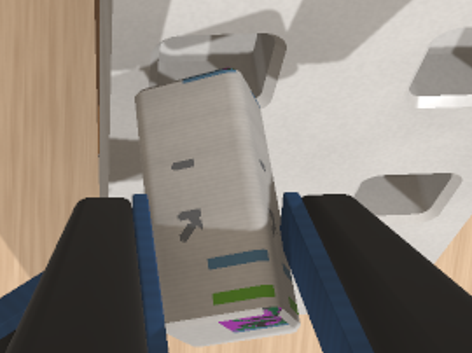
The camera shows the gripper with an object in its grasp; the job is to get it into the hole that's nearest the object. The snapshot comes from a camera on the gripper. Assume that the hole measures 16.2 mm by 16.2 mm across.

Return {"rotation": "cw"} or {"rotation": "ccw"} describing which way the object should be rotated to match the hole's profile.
{"rotation": "cw"}

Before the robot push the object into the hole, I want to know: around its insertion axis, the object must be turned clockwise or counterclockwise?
Clockwise

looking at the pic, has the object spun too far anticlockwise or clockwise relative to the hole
anticlockwise

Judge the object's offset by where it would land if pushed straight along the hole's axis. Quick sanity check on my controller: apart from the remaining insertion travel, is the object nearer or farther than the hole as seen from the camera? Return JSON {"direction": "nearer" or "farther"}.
{"direction": "nearer"}

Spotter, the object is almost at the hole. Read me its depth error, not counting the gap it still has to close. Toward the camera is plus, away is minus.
+1.7 mm

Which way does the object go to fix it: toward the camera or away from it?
Away from the camera, 1.7 mm.

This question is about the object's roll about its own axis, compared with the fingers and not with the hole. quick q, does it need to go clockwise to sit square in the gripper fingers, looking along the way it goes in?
yes

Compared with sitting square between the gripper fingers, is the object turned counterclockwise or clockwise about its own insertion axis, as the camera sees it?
Counterclockwise

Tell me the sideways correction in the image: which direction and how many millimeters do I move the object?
Right, 2.7 mm

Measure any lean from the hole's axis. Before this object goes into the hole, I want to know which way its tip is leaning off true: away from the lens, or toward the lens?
Toward the lens

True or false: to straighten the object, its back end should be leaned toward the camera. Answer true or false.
true

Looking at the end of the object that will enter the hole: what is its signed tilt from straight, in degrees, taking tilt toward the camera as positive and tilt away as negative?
9°
